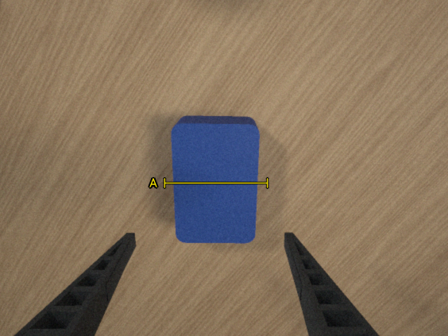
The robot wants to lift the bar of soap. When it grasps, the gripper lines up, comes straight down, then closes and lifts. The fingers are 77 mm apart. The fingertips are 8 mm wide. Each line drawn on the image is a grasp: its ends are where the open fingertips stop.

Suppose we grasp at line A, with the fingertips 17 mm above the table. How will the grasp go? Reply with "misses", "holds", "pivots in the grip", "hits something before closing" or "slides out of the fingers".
holds
